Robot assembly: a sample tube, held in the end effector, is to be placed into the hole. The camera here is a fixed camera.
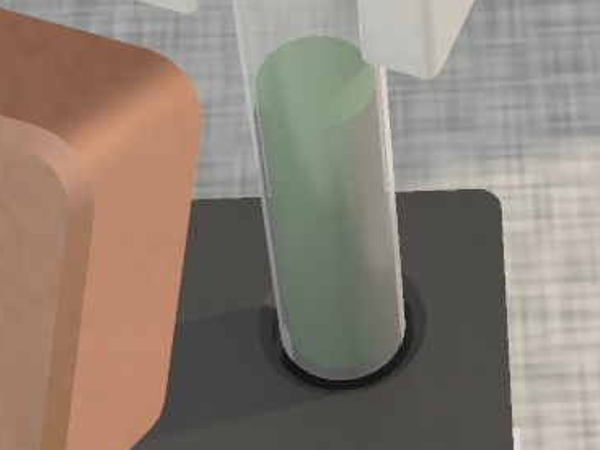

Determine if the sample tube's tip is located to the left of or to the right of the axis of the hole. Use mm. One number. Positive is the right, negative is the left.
0

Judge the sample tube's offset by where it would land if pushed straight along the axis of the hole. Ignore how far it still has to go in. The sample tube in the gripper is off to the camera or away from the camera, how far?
To the camera, 3 mm.

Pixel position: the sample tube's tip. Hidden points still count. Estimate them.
[343, 330]

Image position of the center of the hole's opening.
[342, 322]

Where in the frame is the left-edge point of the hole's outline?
[271, 330]

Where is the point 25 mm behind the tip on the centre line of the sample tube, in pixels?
[331, 227]

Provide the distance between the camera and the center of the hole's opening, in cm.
35.9 cm

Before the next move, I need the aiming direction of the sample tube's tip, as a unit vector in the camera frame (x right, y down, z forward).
[0.04, 0.67, 0.74]

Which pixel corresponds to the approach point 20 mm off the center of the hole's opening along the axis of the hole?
[333, 241]

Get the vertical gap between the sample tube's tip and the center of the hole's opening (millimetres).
2

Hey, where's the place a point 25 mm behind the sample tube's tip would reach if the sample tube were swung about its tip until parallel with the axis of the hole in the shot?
[331, 227]
